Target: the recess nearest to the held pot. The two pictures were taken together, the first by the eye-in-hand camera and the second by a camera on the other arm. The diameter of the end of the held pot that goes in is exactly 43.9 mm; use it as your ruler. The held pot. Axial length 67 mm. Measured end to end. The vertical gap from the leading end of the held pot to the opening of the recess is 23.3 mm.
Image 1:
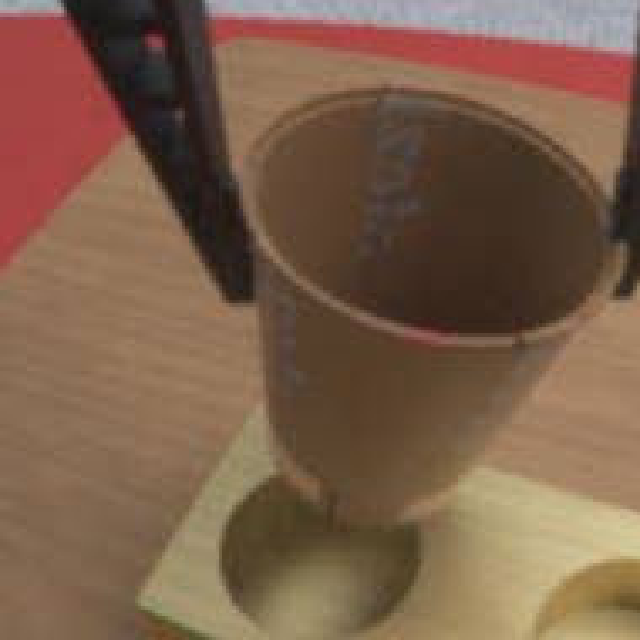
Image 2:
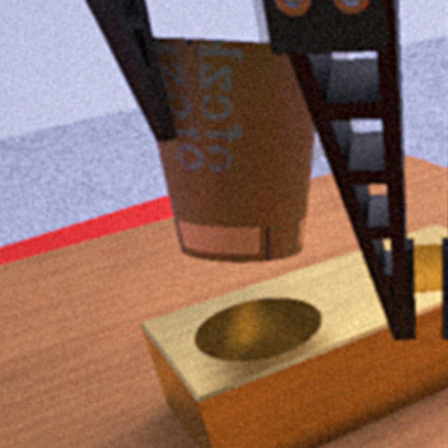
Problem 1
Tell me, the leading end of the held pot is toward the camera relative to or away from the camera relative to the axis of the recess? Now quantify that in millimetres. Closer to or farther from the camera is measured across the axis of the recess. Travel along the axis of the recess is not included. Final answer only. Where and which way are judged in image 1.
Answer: 11.5 mm away
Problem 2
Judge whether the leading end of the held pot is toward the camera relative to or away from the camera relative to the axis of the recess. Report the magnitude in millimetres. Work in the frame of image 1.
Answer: 11.5 mm away
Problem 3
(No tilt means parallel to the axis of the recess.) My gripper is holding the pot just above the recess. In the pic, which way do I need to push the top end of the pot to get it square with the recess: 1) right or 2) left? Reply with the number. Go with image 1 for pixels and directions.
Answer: 2
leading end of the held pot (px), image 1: (370, 437)
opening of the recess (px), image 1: (319, 548)
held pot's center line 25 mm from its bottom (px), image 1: (391, 362)
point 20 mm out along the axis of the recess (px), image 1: (309, 501)
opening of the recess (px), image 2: (258, 326)
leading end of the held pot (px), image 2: (243, 248)
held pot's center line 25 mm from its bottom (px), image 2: (239, 177)
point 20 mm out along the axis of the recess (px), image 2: (247, 277)
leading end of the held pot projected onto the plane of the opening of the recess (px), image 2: (256, 304)
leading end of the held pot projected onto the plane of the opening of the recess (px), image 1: (376, 496)
